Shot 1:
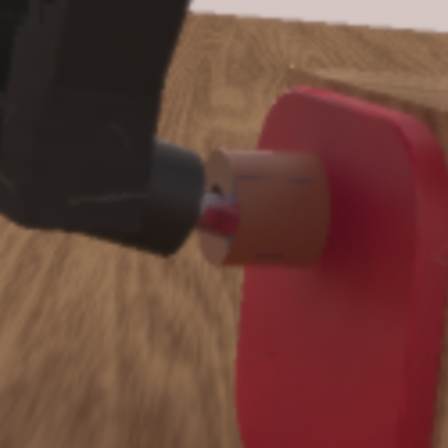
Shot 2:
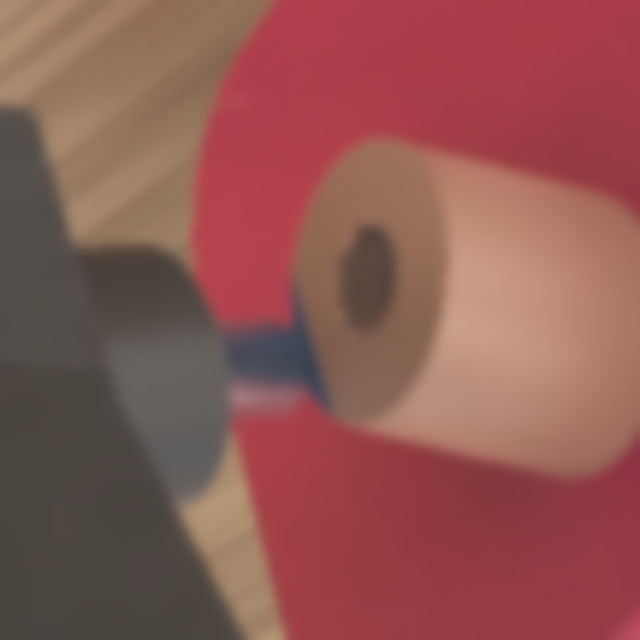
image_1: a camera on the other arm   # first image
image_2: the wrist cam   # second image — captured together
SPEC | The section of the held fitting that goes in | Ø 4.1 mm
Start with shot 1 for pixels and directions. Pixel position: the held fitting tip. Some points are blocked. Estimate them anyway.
(230, 219)

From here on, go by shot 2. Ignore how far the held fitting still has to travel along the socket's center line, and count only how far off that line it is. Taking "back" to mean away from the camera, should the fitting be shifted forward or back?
forward

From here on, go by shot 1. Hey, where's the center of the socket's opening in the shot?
(215, 207)

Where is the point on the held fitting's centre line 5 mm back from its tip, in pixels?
(187, 206)

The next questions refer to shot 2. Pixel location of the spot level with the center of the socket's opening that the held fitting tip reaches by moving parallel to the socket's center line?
(292, 368)

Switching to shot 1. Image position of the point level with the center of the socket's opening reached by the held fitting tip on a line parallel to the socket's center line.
(236, 219)

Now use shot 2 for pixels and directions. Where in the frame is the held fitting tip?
(279, 365)

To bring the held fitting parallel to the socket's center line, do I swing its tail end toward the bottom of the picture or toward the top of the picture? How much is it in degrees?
14 deg up

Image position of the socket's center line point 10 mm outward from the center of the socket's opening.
(154, 226)

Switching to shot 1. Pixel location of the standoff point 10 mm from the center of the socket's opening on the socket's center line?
(122, 205)

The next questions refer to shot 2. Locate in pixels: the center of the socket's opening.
(365, 279)

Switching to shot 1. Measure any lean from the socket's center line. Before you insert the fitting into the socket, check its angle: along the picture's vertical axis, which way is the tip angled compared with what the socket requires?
Down

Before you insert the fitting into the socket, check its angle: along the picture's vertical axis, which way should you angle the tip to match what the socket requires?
Up
